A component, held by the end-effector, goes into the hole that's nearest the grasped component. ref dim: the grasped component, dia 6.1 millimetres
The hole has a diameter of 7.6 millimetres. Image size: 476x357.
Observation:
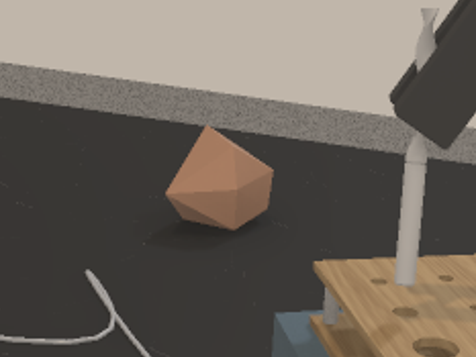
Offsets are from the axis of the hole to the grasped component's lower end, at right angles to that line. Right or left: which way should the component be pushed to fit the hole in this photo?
It should be pushed to the right.
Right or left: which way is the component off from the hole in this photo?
It's off to the left.
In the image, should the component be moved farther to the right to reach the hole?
Yes
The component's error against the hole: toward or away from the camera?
Toward
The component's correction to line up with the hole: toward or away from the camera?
Away
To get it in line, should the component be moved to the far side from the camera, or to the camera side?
To the far side from the camera, 3 mm.
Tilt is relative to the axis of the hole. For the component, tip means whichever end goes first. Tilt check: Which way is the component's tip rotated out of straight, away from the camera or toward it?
The tip is rotated 15° toward the camera.
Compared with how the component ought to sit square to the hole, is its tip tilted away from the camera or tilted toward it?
Toward it
